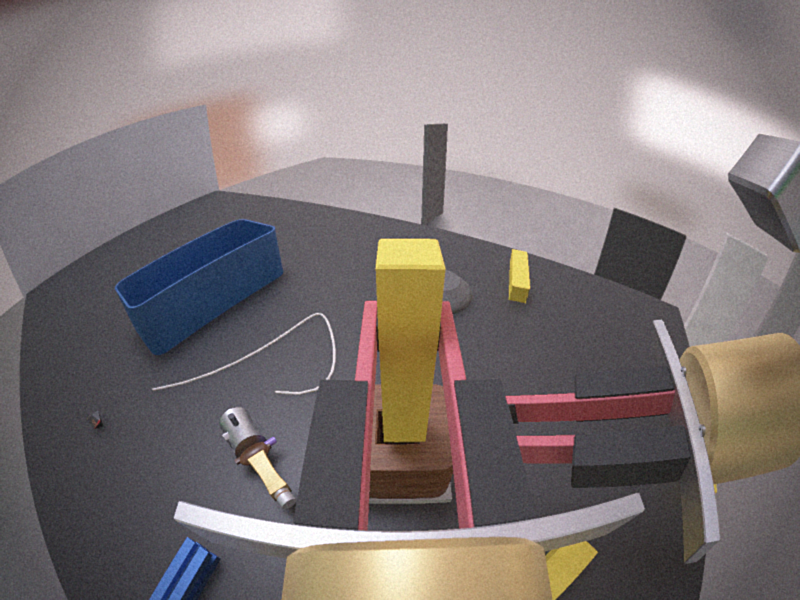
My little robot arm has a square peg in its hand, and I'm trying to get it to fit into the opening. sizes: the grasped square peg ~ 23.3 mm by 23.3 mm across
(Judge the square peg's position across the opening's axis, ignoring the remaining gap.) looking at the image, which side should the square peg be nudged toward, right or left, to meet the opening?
left

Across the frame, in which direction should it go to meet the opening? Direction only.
left

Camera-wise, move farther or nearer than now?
Farther

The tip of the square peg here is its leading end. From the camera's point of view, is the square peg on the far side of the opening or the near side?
The near side

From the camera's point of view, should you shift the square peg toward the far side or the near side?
The far side
